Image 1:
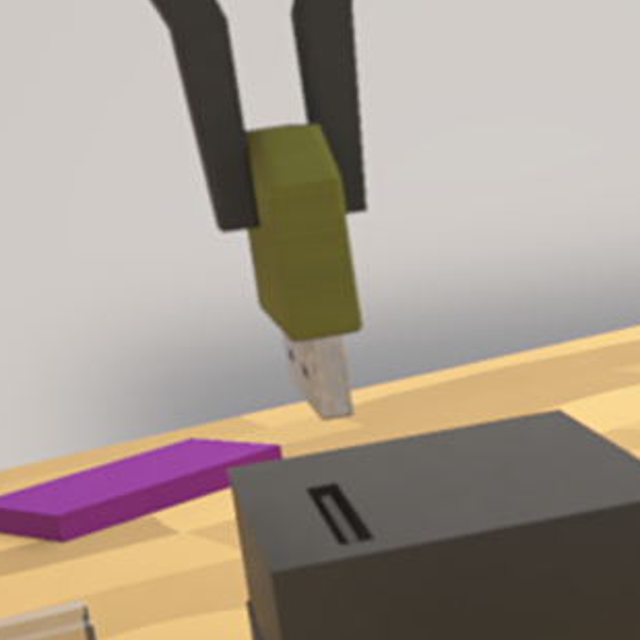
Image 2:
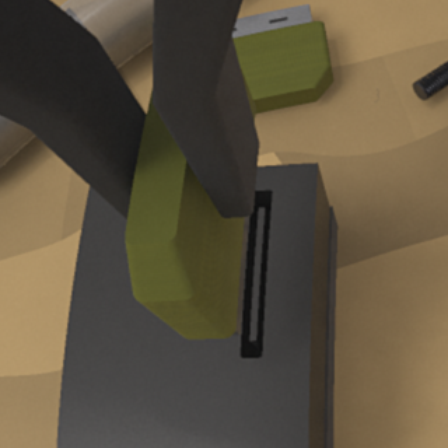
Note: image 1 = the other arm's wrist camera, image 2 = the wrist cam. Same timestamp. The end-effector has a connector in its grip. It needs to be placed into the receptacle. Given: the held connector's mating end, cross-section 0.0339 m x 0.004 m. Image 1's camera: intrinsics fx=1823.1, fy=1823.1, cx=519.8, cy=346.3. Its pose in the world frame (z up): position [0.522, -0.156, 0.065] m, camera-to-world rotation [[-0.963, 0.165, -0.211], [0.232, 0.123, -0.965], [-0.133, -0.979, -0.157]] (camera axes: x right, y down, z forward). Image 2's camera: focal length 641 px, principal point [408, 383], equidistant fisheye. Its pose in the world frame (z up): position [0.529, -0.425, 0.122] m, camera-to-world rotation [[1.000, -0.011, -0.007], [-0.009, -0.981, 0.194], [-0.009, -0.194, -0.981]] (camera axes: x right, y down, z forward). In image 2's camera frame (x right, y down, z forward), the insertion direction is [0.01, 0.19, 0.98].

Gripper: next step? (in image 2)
It's lined up and straight, so guide it straight in.
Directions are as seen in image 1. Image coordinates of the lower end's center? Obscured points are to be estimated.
[319, 396]
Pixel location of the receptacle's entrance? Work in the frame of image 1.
[337, 512]
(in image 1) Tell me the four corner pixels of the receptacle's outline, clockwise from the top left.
[305, 488], [336, 482], [375, 539], [339, 546]
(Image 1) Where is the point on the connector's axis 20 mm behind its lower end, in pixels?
[295, 238]
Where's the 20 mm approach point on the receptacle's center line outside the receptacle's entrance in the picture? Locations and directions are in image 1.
[314, 357]
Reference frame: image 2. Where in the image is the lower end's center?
[235, 238]
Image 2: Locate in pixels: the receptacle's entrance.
[256, 269]
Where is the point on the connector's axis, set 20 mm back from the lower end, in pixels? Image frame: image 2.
[199, 181]
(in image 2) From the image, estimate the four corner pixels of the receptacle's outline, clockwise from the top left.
[251, 190], [272, 189], [262, 357], [239, 358]
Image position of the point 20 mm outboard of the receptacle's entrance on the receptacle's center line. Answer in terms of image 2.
[227, 225]
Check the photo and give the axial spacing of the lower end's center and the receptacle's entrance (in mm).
15
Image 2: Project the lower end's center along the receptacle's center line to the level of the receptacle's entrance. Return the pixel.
[256, 270]
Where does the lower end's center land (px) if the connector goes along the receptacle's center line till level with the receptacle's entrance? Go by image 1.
[337, 512]
